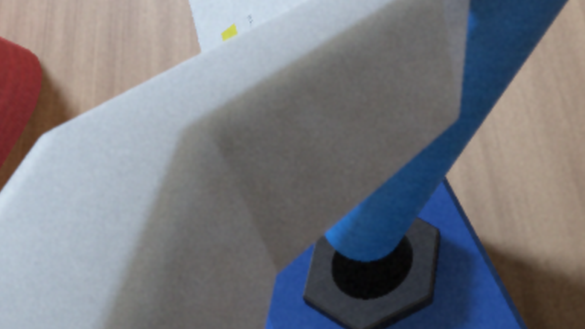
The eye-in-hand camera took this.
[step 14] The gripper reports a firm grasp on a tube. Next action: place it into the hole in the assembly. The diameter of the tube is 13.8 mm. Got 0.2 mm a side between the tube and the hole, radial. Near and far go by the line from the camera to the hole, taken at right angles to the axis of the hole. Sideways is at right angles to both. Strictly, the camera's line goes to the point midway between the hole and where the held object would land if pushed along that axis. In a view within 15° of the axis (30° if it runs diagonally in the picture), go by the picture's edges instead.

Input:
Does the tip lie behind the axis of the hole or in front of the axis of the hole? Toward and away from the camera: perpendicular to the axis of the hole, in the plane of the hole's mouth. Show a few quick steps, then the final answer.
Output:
Tip at (363, 221), hole at (372, 260)
Gap along the axis ≈ 11.5 mm
Pushed straight in, it lands at (373, 255)
Its miss has a component of 4.4 px away from the viewer
Scale that way ≈ 5.06 px/mm
Offset = 4.4 / 5.06 = 0.9 mm
=> Behind
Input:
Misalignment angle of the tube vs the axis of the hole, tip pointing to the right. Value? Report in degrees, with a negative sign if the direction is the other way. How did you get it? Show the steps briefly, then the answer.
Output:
Tip at (363, 221)
50 mm back along its center line: (474, 46)
If it were straight, that would be at (302, 23)
The difference has a component of 155.7 px to the right
At about 7.68 px/mm, that's 155.7 / 7.68 = 20.3 mm
Its back end leans asin(20.3 / 50) = 24° that way, so its tip points to the left
=> -24
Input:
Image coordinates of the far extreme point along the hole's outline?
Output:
(362, 227)
